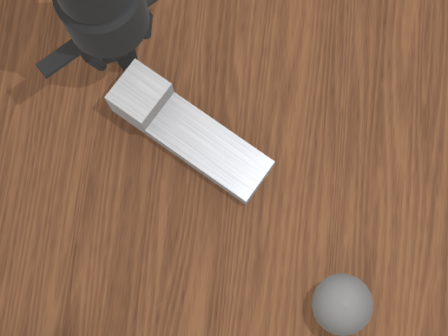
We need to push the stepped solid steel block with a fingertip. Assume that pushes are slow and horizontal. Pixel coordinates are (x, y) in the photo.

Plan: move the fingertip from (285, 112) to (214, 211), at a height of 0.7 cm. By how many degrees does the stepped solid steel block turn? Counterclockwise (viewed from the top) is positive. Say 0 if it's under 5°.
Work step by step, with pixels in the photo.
In the photo, it goes mostly down.
The center of mass is at (178, 124).
The push's line passes right of the center of mass.
Pushing down, right of the center of mass, turns it clockwise.
Answer: -41
